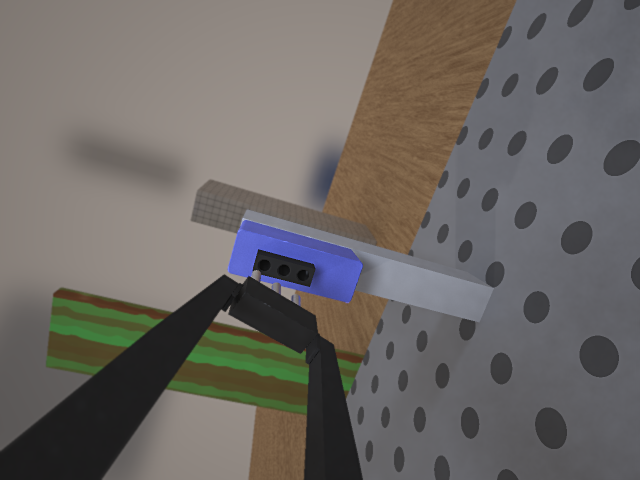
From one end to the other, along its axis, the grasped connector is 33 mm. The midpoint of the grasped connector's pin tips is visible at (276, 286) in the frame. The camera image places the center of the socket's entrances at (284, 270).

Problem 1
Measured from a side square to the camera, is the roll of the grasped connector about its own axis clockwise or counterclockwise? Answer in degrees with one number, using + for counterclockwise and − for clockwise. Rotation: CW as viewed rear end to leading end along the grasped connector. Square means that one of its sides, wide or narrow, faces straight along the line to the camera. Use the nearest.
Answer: -32
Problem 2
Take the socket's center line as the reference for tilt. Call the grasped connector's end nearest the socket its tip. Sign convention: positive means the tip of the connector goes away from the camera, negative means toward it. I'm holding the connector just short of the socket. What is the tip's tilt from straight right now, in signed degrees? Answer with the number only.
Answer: -8
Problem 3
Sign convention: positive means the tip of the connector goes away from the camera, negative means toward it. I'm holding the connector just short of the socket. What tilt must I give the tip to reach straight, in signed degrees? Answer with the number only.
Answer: 8
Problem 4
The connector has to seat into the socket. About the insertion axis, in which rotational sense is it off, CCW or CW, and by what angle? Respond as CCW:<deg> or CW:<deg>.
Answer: CW:19
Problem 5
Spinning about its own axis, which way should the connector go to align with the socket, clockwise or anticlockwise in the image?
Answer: It should go anticlockwise.
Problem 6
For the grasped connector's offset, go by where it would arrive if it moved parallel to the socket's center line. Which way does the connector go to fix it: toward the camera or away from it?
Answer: Away from the camera, 2 mm.
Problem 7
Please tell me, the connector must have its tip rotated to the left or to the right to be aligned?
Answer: To the left.
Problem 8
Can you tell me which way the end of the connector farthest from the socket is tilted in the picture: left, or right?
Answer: Left
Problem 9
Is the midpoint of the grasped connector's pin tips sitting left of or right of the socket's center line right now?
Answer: left
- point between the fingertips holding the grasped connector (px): (275, 315)
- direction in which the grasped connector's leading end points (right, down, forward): [-0.08, -0.37, 0.92]
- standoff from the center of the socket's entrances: 32 mm
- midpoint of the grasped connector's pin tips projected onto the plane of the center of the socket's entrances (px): (276, 267)
